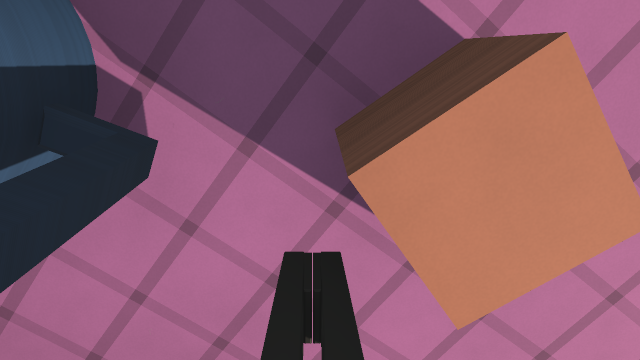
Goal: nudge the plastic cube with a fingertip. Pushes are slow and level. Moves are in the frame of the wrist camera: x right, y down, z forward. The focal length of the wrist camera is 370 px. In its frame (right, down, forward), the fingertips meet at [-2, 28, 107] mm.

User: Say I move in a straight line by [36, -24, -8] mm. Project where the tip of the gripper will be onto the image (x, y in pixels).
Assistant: [445, 194]

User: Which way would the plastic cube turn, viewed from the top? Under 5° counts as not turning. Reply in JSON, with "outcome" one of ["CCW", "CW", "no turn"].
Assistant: {"outcome": "no turn"}

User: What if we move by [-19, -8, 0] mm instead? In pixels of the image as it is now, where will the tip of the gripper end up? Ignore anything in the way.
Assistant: [246, 247]

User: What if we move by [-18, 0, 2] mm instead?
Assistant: [250, 274]

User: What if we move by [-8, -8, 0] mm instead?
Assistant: [283, 248]
